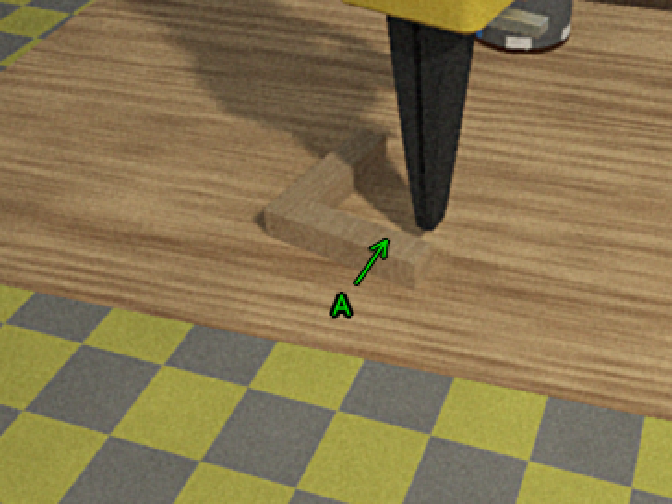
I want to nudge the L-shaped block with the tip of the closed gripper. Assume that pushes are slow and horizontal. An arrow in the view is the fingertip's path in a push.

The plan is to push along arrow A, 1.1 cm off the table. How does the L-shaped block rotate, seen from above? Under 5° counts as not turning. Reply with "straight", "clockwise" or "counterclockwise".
counterclockwise
